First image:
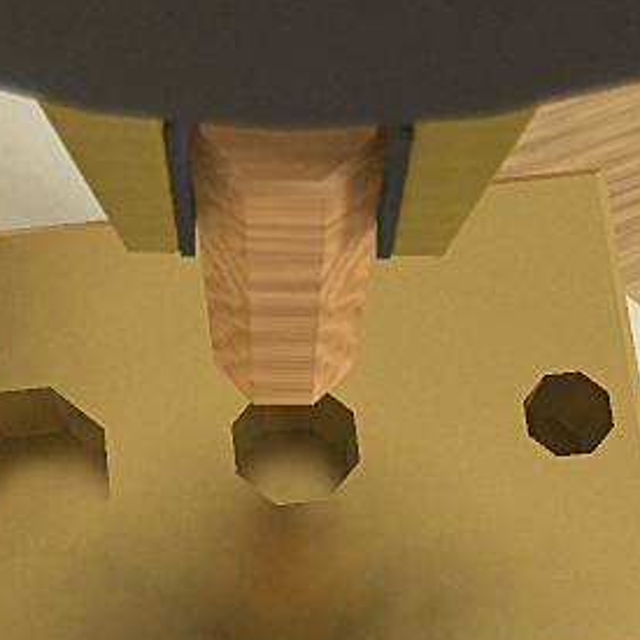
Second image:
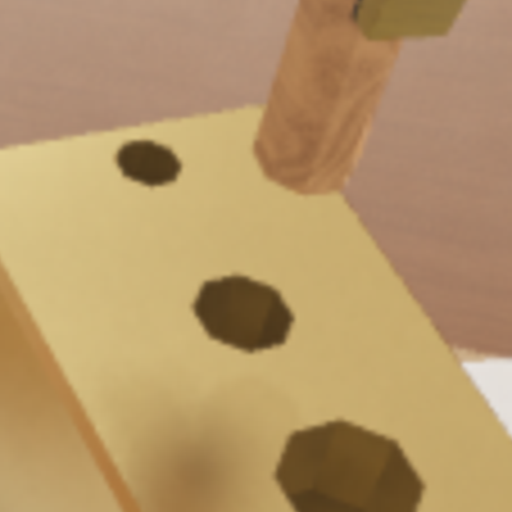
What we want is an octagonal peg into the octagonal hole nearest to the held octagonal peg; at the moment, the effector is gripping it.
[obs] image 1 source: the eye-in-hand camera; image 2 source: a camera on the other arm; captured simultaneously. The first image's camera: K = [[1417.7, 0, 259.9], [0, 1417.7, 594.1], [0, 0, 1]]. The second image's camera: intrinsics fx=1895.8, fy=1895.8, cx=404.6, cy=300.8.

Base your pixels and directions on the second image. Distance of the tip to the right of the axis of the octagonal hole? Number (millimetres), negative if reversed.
1
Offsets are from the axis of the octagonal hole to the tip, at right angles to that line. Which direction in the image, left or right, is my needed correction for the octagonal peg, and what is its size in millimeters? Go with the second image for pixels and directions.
Left, 1 mm
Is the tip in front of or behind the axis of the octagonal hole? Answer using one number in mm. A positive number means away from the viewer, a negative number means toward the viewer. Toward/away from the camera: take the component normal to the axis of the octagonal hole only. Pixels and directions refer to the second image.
-1
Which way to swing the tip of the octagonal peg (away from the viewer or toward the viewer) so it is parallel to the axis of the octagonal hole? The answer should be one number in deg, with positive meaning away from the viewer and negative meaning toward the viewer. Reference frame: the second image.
0
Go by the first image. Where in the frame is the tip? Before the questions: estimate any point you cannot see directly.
(284, 342)
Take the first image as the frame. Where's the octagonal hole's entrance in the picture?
(295, 443)
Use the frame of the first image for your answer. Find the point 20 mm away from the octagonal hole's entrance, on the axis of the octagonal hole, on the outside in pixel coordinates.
(297, 391)
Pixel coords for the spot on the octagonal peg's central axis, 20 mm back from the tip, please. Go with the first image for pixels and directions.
(285, 261)
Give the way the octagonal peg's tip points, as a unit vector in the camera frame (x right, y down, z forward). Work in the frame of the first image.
[0.01, 0.20, 0.98]
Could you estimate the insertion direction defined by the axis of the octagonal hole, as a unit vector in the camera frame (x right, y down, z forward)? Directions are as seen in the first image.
[0.01, 0.20, 0.98]
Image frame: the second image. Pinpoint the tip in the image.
(302, 164)
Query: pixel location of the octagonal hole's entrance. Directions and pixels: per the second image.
(243, 312)
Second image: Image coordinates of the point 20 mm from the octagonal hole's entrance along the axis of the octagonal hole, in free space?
(272, 228)
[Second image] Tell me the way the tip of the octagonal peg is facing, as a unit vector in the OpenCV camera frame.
[-0.29, 0.67, 0.69]
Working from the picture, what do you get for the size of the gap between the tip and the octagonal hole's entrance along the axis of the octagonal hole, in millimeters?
36
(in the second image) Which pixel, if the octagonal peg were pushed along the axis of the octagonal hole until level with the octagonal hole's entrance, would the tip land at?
(248, 320)
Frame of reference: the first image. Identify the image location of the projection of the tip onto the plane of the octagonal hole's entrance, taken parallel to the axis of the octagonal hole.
(282, 444)
